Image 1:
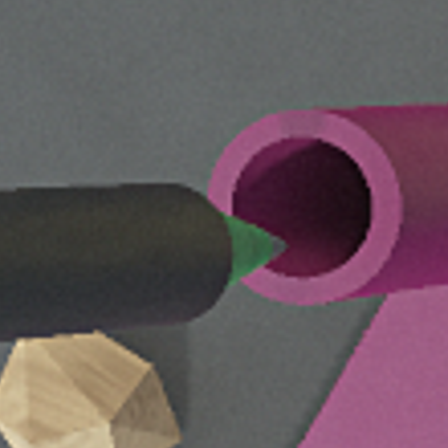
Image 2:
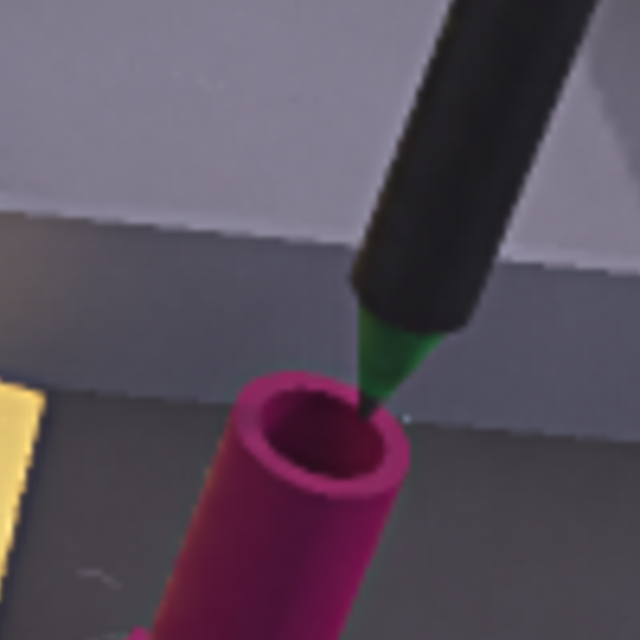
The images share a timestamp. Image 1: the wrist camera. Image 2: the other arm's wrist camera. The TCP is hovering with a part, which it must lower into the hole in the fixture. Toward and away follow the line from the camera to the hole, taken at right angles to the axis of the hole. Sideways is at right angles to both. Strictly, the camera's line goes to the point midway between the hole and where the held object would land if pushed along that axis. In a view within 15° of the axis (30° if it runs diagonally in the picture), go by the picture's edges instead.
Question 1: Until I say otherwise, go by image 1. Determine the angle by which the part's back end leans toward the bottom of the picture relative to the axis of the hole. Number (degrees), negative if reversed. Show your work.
Leading end at (279, 245)
20 mm back along its center line: (89, 259)
If it were straight, that would be at (103, 266)
The difference has a component of 8.6 px toward the top of the picture
At about 16.6 px/mm, that's 8.6 / 16.6 = 0.5 mm
Its back end leans asin(0.5 / 20) = 1° that way, so its leading end points toward the bottom of the picture
Final answer: -1

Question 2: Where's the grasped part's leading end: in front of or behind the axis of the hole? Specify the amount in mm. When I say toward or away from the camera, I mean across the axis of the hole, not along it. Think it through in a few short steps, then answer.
Image 1: leading end at (279, 245), hole at (300, 207)
Image 2: leading end at (364, 416), hole at (321, 433)
Let g be the gap along the axis, d the offset away from image 1's camera, and s the offset downward in image 1
s ≈ 2.4 mm
In image 1 it looks 1.4 mm out along the axis: 0.47 g + 0.88 d - 0.01 s = 1.4
In image 2 it looks 2.3 mm out along the axis: 0.78 g - 0.56 d + 0.26 s = 2.3
Solving: g = 2.4 mm, d = 0.3 mm
Final answer: 0.3 mm behind

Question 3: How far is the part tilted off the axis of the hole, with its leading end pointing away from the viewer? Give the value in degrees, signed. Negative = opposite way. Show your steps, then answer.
Leading end at (279, 245)
20 mm back along its center line: (89, 259)
If it were straight, that would be at (103, 266)
The difference has a component of 12.8 px away from the viewer
At about 15.07 px/mm, that's 12.8 / 15.07 = 0.8 mm
Its back end leans asin(0.8 / 20) = 2° that way, so its leading end points toward the viewer
Final answer: -2

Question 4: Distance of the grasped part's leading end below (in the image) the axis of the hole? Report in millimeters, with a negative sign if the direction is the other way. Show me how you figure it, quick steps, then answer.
Leading end at (279, 245), hole at (300, 207)
Gap along the axis ≈ 2.4 mm
Pushed straight in, it lands at (298, 243)
Its miss has a component of 35.7 px toward the bottom of the picture
Scale that way ≈ 15.08 px/mm
Offset = 35.7 / 15.08 = 2.4 mm
Final answer: +2.4

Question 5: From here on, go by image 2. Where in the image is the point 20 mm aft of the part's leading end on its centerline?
(443, 210)

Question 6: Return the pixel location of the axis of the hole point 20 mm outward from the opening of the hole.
(403, 222)

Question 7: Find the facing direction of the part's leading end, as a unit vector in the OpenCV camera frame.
[-0.15, 0.78, 0.61]

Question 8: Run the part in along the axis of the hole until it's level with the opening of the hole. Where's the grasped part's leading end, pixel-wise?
(354, 440)

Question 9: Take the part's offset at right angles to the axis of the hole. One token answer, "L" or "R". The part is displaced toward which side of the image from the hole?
R
